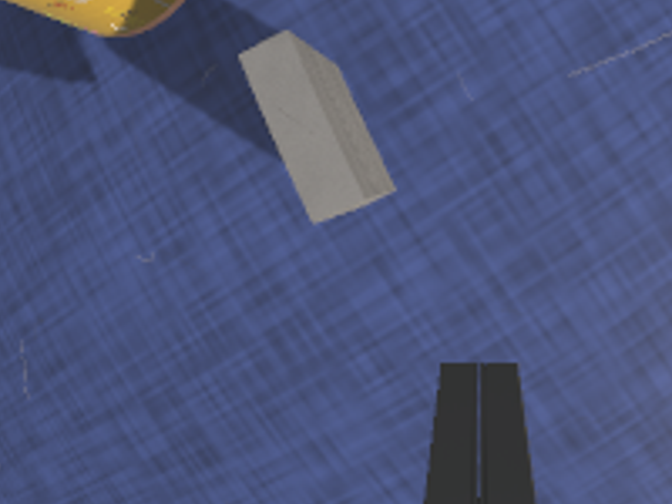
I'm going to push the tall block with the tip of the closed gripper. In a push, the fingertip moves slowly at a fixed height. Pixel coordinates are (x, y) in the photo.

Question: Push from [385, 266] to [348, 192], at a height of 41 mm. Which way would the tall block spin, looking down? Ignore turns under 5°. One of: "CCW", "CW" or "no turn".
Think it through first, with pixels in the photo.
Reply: In the photo, it goes mostly up.
The center of mass is at [326, 131]. Projected to the push's height, it's at [317, 129].
The push's line passes through the center of mass.
Pushing up, through the center of mass, slides it with almost no turn.
Answer: no turn
